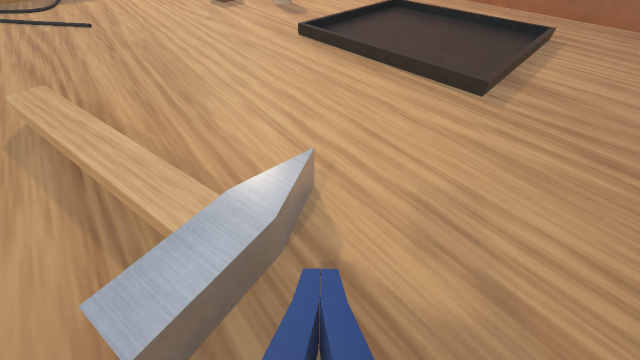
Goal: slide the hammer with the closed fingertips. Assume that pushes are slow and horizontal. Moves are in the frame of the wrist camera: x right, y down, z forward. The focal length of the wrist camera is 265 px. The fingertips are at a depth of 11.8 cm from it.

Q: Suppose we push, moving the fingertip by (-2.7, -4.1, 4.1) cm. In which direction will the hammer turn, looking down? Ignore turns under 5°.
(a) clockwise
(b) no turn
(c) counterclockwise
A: c

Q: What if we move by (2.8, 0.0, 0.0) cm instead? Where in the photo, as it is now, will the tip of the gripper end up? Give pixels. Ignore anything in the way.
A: (382, 288)
